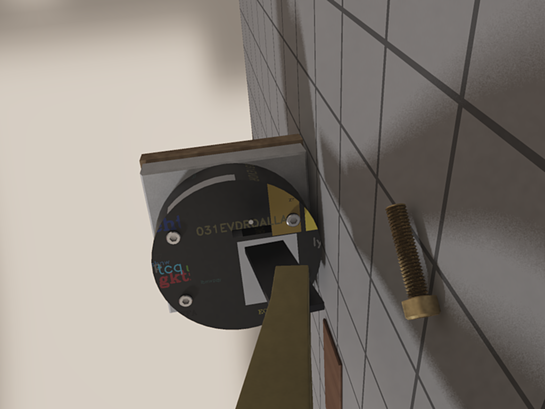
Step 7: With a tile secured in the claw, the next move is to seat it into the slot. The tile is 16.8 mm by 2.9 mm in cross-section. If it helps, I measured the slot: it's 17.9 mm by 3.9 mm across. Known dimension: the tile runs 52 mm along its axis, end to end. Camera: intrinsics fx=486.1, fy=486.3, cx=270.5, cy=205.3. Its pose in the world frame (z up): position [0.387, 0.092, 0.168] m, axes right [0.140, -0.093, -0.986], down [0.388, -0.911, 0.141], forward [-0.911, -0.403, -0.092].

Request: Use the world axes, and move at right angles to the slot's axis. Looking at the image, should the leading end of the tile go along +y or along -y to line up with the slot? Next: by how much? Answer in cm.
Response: 0.01 cm -y
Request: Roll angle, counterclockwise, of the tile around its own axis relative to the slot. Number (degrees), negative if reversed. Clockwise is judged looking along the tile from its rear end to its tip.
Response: -1.1
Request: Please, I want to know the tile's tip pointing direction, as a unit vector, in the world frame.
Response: [-0.99, -0.04, 0.11]
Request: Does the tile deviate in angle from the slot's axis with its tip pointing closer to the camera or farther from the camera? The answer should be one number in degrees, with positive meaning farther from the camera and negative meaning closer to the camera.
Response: 1.7
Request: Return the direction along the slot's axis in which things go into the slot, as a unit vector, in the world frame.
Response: [-1.00, 0.00, 0.00]
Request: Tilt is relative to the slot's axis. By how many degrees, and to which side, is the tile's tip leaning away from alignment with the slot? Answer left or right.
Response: 6.3 degrees, left
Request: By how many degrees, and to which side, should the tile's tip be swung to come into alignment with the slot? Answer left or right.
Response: 6.3 degrees, right
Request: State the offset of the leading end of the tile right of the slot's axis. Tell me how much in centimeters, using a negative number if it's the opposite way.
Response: 0.35
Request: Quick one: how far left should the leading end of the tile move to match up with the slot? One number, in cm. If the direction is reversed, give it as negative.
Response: 0.35
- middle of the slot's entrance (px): (252, 231)
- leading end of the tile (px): (264, 246)
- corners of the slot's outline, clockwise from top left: (231, 230), (271, 224), (271, 232), (232, 238)
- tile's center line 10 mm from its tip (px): (269, 256)
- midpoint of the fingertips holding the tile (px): (293, 289)
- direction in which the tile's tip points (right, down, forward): [-0.24, -0.33, 0.91]
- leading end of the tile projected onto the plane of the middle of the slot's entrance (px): (259, 229)
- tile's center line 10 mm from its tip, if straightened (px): (267, 257)
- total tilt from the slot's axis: 6.5°
